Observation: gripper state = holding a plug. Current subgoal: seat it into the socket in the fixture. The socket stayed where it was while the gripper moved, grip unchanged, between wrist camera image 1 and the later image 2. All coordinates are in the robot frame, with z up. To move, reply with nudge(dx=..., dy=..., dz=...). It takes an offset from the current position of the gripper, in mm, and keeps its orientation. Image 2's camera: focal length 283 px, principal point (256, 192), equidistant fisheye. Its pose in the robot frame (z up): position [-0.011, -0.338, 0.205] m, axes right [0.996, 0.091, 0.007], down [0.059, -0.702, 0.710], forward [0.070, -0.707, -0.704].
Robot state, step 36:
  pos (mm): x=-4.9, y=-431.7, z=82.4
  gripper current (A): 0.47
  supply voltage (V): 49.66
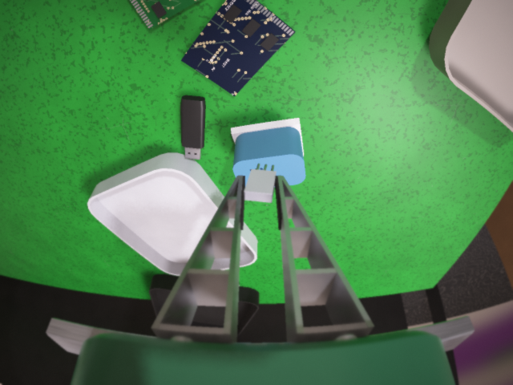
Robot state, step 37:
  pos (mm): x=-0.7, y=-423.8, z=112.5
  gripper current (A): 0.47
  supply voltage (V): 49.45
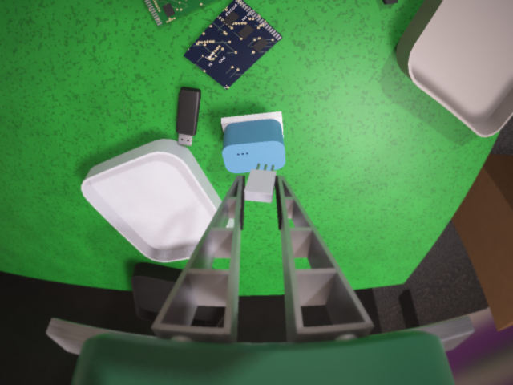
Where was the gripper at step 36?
x=-4.9, y=-431.7, z=82.4
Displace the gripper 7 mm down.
nudge(dx=0.0, dy=0.0, dz=-7.0)
